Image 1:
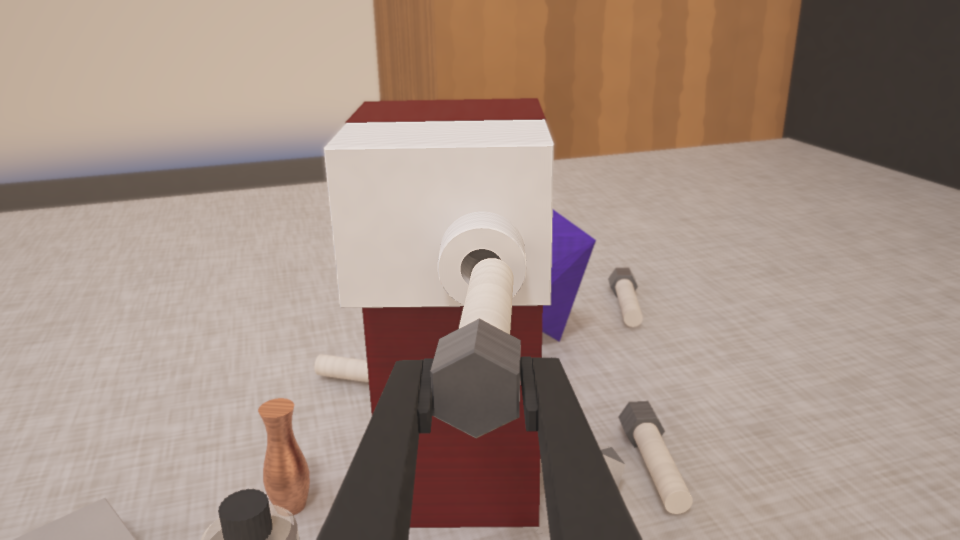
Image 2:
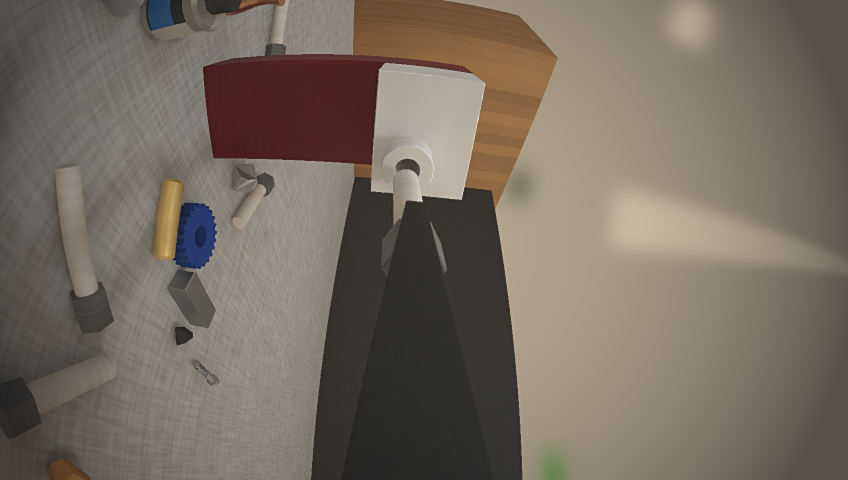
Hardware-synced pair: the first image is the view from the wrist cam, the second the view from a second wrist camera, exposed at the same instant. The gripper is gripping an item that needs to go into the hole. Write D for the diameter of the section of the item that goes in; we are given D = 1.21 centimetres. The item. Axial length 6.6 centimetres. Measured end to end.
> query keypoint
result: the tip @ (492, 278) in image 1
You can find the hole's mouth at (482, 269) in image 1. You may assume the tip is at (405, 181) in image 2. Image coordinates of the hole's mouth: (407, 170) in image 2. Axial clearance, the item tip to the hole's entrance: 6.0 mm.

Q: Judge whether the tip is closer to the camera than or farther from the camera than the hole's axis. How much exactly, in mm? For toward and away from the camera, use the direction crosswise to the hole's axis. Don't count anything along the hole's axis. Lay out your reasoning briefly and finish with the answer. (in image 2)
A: Image 2: tip at (405, 181), hole at (407, 170)
Image 1: tip at (492, 278), hole at (482, 269)
Let g be the gap along the axis, d the offset away from image 2's camera, and s the offset to the right in image 2
s ≈ -0.6 mm
In image 2 it looks 5.0 mm out along the axis: 0.42 g + 0.91 d = 5.0
In image 1 it looks 2.9 mm across the axis (right is positive): 0.99 d - 0.11 s = 2.9
Solving: g = 5.7 mm, d = 2.9 mm
=> 2.9 mm farther

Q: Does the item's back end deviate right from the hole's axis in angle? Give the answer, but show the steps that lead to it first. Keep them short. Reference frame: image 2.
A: Tip at (405, 181)
10 mm back along its center line: (406, 189)
If it were straight, that would be at (405, 190)
The difference has a component of 1.2 px right
At about 2.25 px/mm, that's 1.2 / 2.25 = 0.5 mm
Its back end leans asin(0.5 / 10) = 3° that way, so its tip points left
=> yes
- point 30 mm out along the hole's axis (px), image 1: (481, 315)
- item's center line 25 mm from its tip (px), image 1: (487, 313)
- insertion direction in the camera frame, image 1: [0.01, -0.38, 0.92]
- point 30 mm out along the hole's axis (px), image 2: (406, 201)
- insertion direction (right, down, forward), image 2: [-0.02, -0.60, 0.80]
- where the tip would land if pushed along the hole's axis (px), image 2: (405, 175)
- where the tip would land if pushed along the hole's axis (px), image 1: (492, 270)

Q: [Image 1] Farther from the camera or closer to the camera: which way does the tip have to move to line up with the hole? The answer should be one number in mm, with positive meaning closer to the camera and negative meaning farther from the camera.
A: +0.4
